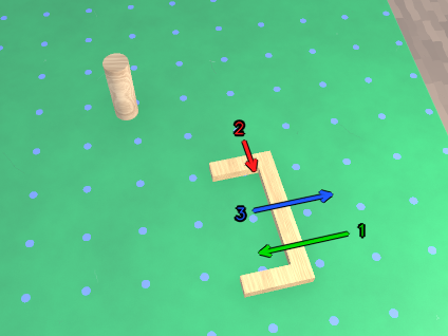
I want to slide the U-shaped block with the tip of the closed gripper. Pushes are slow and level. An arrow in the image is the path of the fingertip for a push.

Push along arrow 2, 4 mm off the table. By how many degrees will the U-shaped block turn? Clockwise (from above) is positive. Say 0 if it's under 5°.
0

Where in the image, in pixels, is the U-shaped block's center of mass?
(268, 216)

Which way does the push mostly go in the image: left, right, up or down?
down

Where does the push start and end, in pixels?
From (244, 141) to (254, 169)
